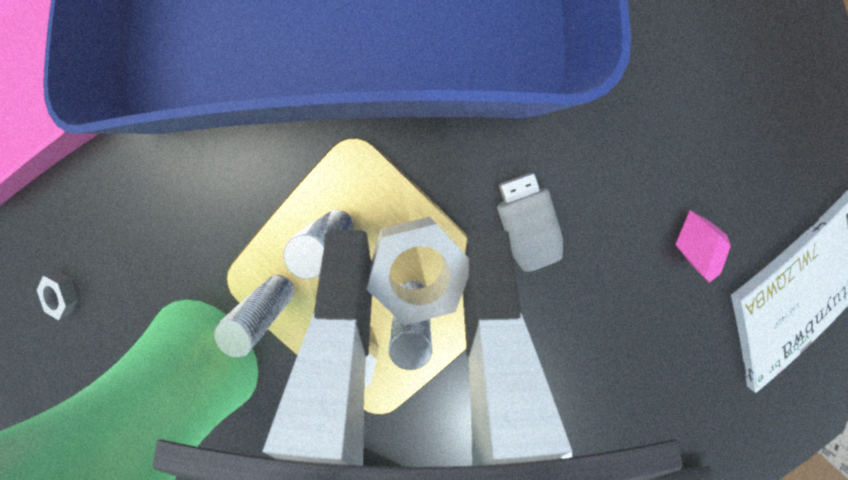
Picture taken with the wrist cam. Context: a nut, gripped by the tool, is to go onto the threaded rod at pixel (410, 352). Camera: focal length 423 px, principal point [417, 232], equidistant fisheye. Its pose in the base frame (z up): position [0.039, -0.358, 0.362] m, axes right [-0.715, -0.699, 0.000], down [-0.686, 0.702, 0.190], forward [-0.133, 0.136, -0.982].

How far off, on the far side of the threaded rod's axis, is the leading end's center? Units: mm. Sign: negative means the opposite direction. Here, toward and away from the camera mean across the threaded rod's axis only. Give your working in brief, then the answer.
Leading end at [415, 263], threaded rod at [410, 352]
Gap along the axis ≈ 7.1 mm
Pushed straight on, it lands at [415, 255]
Its miss has a component of 97.0 px to the near side
Scale that way ≈ 3.73 px/mm
Offset = 97.0 / 3.73 = 26.0 mm
Answer: -26.0
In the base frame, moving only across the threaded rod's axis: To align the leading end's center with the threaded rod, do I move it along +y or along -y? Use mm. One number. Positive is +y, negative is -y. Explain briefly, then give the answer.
Move right ≈ -0.5 mm, along [-0.74, -0.68, 0.00]
Move to the far side ≈ 26.0 mm, along [-0.68, 0.74, 0.00]
y: -0.5 × -0.68 + 26.0 × 0.74 = 19.6 mm
Answer: 19.6
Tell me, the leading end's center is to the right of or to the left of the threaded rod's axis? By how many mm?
right, 0.5 mm
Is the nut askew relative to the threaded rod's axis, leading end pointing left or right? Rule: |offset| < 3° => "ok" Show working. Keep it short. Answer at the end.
Leading end at [415, 263]
10 mm back along its center line: [420, 276]
If it were straight, that would be at [414, 276]
The difference has a component of 5.2 px right
At about 4.96 px/mm, that's 5.2 / 4.96 = 1.0 mm
Its tail end leans asin(1.0 / 10) = 6° that way, so its leading end points left
Answer: left
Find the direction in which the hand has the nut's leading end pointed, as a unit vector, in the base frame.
[0.07, 0.07, -0.99]
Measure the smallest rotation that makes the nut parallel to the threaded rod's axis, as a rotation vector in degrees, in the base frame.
[-4, 4, 0]
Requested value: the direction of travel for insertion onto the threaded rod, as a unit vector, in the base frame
[0.00, 0.00, -1.00]
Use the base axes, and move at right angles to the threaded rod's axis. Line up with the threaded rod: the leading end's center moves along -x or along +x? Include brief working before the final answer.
Move right ≈ -0.5 mm, along [-0.74, -0.68, 0.00]
Move to the far side ≈ 26.0 mm, along [-0.68, 0.74, 0.00]
x: -0.5 × -0.74 + 26.0 × -0.68 = -17.3 mm
Answer: -x
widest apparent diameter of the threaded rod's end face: 44 px
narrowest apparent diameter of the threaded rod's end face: 39 px
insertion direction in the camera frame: [0.00, -0.19, 0.98]
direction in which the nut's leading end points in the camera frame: [-0.11, -0.19, 0.98]
